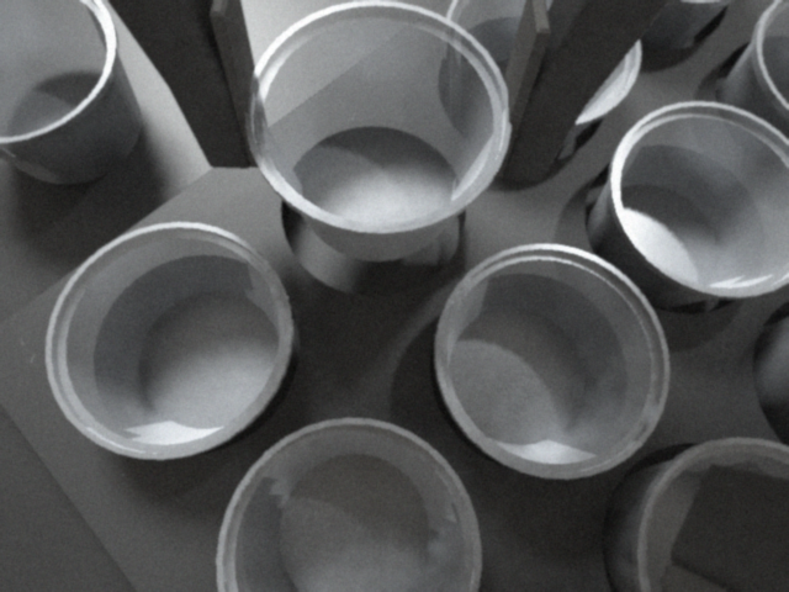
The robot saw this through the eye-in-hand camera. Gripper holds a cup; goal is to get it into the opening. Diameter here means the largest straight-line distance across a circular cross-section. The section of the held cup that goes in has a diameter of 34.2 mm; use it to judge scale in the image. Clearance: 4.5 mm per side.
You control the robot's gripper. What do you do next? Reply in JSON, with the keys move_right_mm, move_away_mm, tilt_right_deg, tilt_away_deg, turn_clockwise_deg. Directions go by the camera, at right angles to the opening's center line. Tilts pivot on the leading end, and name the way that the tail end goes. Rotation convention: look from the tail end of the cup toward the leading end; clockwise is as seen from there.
{"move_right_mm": -0.7, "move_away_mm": -0.1, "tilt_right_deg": 0, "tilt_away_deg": 0, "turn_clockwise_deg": 0}
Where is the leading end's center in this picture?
(377, 186)
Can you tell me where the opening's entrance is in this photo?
(374, 207)
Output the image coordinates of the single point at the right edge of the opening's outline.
(465, 209)
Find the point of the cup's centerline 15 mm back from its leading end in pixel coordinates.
(378, 149)
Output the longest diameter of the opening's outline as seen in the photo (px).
185
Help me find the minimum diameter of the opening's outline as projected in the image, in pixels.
169
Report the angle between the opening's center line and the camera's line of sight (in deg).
25
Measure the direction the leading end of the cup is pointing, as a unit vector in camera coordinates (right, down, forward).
[-0.04, 0.27, 0.96]
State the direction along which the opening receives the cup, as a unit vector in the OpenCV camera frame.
[-0.04, 0.27, 0.96]
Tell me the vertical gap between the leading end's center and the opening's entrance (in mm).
10.4
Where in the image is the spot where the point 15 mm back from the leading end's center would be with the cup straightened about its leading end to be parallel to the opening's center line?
(378, 149)
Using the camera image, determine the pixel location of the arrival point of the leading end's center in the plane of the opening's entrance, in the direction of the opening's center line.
(376, 207)
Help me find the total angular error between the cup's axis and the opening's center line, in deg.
0
